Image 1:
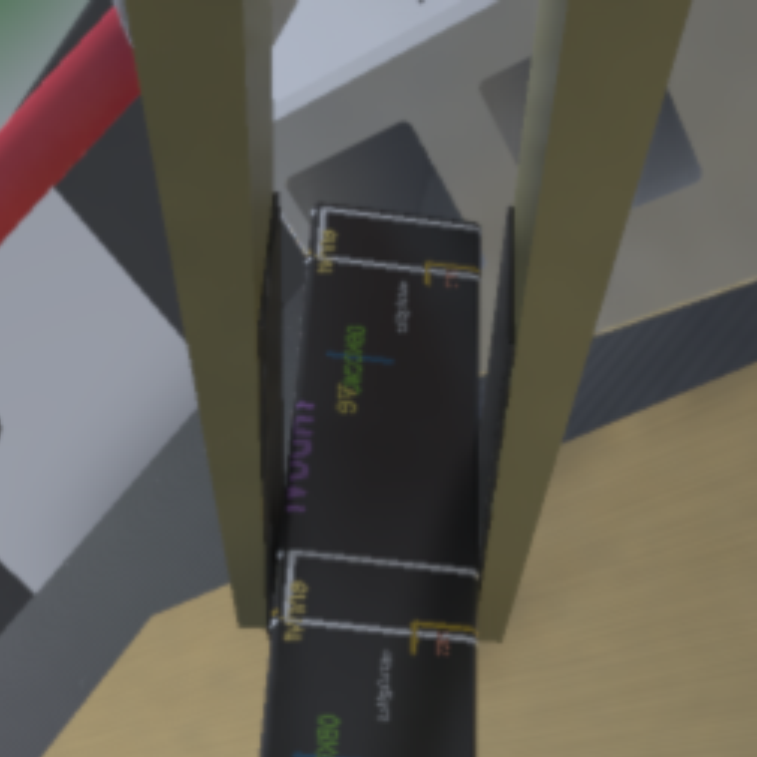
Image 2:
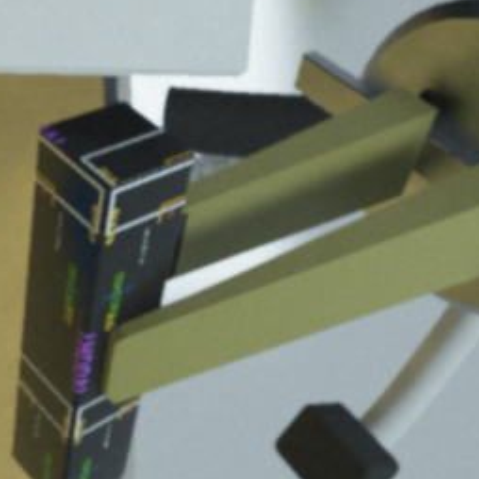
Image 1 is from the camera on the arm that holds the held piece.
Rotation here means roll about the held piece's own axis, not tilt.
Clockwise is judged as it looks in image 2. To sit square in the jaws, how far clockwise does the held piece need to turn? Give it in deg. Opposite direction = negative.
4
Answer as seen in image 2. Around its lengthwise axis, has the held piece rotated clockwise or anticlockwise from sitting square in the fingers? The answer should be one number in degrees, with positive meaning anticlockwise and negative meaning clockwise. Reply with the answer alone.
4
